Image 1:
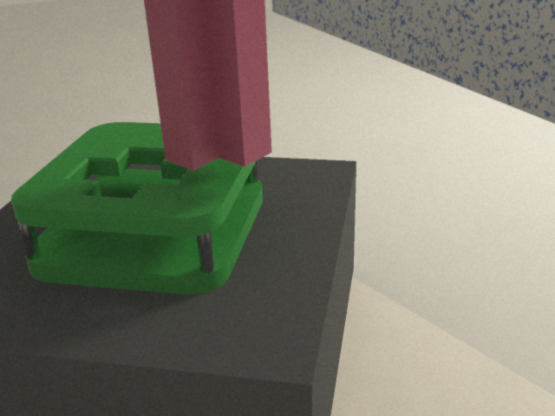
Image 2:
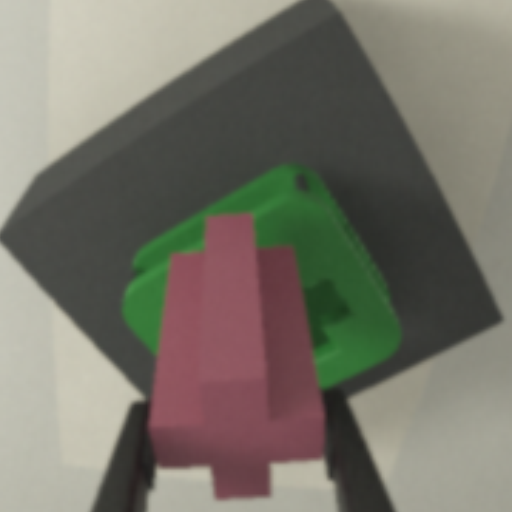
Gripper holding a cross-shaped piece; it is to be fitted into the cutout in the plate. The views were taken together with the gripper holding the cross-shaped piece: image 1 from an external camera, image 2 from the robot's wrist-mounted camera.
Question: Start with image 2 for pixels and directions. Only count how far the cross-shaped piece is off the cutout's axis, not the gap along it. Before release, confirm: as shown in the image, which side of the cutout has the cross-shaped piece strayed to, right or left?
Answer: Left
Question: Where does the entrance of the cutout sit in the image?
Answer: (288, 323)
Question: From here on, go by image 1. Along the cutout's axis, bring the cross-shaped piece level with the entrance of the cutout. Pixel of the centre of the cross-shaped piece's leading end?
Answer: (220, 174)
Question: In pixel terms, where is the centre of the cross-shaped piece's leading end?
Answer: (218, 146)
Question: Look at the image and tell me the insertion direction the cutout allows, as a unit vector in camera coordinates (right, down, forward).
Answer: [0.03, 0.88, 0.47]
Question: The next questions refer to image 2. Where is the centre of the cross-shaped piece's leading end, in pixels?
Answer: (233, 268)
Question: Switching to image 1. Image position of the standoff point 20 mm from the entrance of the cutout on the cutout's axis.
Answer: (122, 120)
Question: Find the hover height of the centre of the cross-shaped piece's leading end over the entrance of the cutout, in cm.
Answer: 1.13
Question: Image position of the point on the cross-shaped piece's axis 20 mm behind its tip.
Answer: (213, 93)
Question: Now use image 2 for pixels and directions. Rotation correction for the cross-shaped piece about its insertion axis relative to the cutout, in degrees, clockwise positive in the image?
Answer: -29
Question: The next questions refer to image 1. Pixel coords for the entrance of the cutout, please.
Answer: (129, 170)
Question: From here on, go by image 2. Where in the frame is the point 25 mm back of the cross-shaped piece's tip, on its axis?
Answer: (234, 313)
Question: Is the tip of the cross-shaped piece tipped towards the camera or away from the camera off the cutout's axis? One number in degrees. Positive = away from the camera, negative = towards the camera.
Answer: 1
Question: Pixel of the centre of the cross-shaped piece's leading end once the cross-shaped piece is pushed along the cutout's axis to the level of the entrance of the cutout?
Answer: (233, 251)
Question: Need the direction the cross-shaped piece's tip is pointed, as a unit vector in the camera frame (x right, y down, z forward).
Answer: [-0.01, -0.53, 0.85]
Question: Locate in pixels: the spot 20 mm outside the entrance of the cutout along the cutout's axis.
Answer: (292, 358)
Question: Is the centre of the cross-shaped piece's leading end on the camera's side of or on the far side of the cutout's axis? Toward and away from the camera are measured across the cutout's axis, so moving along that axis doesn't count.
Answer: Camera's side
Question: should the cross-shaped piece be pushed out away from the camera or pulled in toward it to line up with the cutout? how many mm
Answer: pushed out away from the camera, 30.7 mm
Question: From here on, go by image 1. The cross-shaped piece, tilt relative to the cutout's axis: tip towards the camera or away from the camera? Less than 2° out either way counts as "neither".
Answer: neither
